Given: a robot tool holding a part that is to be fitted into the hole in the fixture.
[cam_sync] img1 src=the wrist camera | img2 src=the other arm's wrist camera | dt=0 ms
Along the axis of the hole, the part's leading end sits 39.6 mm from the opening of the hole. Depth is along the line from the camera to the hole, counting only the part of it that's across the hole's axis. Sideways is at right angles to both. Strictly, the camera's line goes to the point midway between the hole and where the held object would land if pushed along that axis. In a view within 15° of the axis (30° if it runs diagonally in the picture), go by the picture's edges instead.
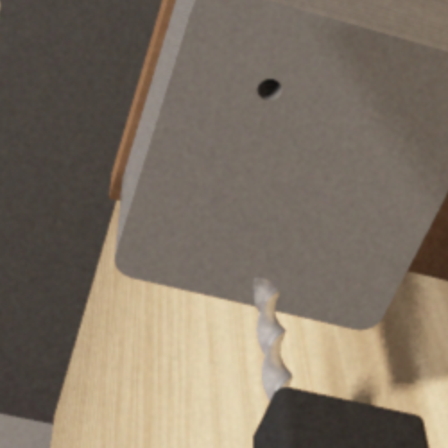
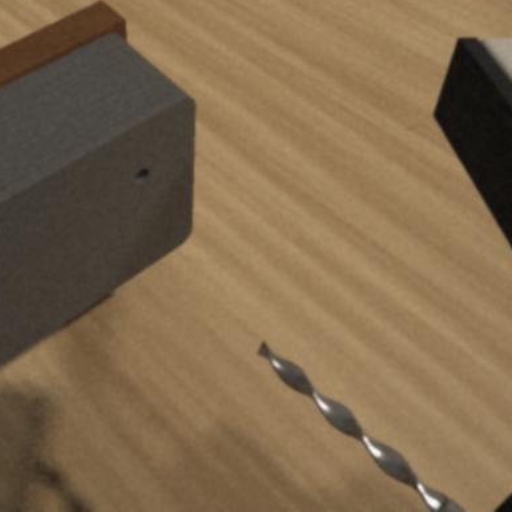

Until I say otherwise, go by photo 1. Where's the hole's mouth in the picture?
(269, 89)

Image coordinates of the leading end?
(265, 284)

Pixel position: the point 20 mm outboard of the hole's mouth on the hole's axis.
(276, 160)

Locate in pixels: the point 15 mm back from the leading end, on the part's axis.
(274, 355)

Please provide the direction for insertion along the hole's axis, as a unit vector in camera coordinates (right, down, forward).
[-0.01, -0.61, 0.79]

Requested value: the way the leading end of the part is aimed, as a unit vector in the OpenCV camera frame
[-0.03, -0.52, 0.85]

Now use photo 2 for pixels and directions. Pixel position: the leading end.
(261, 347)

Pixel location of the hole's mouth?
(141, 176)

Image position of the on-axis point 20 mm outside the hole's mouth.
(209, 245)

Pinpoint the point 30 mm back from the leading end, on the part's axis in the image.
(434, 500)

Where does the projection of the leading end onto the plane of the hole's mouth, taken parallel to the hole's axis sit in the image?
(114, 190)

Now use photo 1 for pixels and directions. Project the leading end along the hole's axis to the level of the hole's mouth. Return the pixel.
(253, 123)

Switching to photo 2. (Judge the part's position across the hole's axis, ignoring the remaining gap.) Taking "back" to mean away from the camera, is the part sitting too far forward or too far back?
too far forward

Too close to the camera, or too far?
Too close.

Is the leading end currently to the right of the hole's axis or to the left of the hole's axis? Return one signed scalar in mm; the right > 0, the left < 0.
-6

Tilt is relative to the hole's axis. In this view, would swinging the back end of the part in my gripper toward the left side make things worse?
No

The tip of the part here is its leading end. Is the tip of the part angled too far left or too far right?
Too far left
